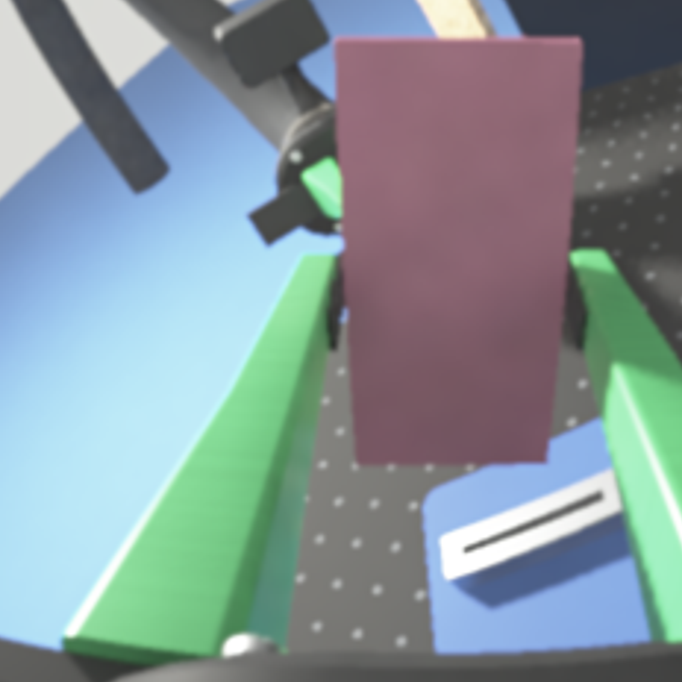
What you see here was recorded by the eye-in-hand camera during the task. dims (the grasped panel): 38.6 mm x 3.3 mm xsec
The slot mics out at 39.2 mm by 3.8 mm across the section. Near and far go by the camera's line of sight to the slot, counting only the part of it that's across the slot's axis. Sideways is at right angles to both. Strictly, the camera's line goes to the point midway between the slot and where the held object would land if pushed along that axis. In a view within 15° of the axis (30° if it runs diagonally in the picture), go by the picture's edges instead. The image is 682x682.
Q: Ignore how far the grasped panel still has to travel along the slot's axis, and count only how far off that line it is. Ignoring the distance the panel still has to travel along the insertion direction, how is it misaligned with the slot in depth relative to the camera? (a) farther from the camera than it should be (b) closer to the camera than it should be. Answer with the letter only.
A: b
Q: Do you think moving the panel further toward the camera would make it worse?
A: Yes
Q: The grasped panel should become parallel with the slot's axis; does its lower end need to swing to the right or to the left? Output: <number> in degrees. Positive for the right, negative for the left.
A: +28
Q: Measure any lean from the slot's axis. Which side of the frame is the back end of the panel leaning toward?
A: Right
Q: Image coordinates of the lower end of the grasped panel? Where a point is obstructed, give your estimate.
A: x=451, y=461
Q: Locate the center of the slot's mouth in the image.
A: x=531, y=524
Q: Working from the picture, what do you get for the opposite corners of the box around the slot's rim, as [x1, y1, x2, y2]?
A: [460, 488, 605, 557]
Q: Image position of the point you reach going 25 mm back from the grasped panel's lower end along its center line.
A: x=453, y=365
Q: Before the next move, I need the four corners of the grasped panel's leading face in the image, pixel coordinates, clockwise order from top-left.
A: x=356, y=455, x=545, y=454, x=547, y=464, x=355, y=466
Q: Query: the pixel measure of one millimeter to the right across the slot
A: 4.0
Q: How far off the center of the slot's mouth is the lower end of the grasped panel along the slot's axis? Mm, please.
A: 45.3 mm
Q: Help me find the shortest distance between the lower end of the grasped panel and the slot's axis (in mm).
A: 13.1
